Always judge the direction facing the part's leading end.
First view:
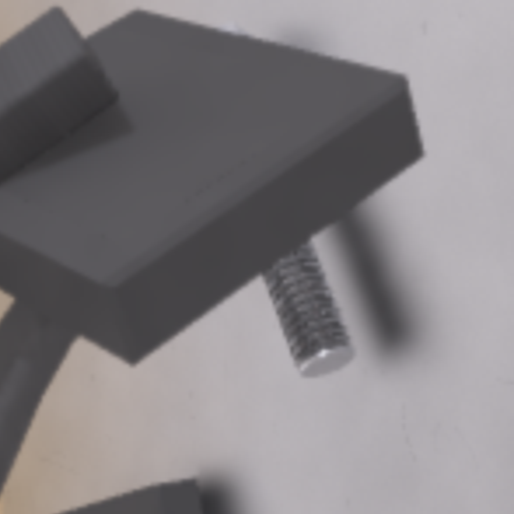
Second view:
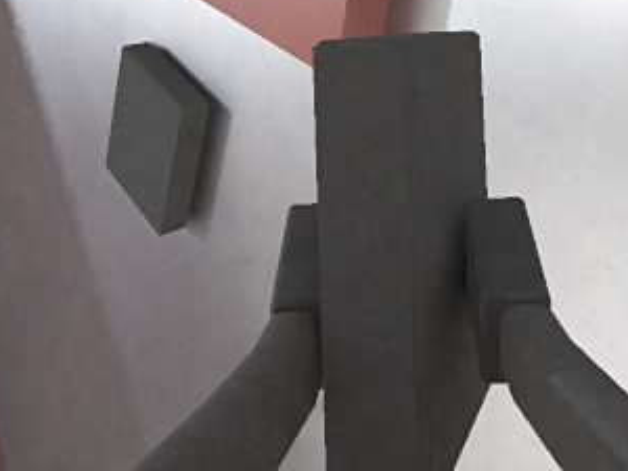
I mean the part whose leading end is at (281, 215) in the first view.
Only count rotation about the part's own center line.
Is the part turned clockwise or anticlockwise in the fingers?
clockwise
